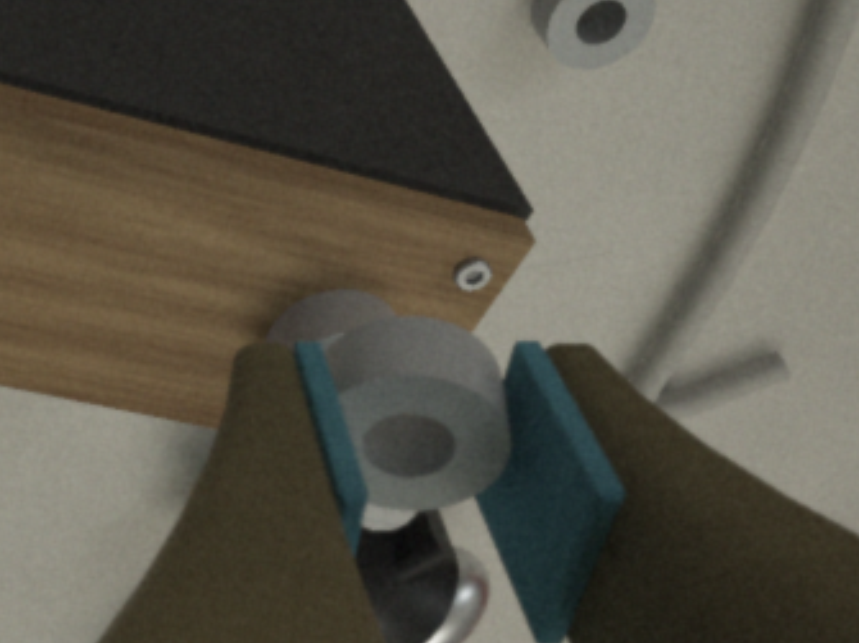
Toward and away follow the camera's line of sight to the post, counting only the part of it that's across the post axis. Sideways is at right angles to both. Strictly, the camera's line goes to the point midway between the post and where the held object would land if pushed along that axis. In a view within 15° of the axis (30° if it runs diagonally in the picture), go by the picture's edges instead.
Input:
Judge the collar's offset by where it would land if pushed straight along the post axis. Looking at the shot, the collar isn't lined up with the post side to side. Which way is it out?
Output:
Right
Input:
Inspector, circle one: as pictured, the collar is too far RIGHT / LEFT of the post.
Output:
Right
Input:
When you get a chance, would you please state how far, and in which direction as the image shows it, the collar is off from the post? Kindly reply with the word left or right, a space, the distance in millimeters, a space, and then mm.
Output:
right 6 mm
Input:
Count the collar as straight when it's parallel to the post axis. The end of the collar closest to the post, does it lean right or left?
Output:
It leans right.
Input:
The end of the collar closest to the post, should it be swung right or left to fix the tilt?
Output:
It should be swung left.
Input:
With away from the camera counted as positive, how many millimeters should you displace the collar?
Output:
20 mm
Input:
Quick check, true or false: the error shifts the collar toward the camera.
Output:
True
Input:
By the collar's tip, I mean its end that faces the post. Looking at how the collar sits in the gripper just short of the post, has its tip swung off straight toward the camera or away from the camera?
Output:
Its tip has swung 5° away from the camera.
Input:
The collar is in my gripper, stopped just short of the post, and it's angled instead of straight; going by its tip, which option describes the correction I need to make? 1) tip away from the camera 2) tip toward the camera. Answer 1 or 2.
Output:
2
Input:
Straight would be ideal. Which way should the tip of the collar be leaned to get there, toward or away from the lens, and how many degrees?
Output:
Toward the lens, 5°
